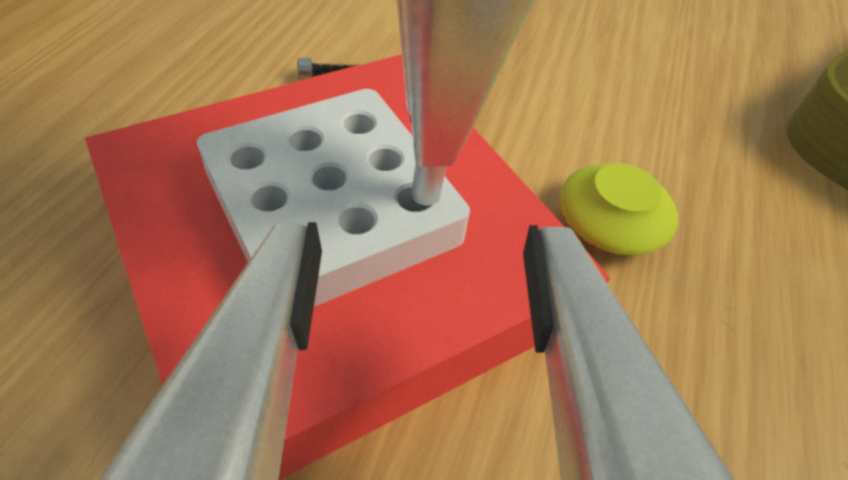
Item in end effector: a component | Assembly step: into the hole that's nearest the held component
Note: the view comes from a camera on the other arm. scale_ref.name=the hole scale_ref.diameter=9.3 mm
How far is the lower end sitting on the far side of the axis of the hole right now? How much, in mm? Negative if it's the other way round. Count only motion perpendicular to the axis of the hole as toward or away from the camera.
1
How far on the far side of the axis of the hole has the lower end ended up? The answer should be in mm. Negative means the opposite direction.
1
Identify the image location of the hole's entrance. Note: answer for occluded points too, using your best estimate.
(414, 197)
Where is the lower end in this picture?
(425, 194)
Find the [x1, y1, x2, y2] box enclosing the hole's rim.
[397, 184, 431, 210]
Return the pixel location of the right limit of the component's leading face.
(440, 196)
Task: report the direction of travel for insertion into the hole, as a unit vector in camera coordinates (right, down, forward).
[-0.07, 0.62, 0.78]
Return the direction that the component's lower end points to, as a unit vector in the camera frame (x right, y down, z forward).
[-0.12, 0.65, 0.75]
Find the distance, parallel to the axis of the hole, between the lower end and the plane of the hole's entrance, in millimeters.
1 mm
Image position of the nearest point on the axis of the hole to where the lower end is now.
(414, 195)
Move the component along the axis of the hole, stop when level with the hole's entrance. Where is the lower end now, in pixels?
(425, 196)
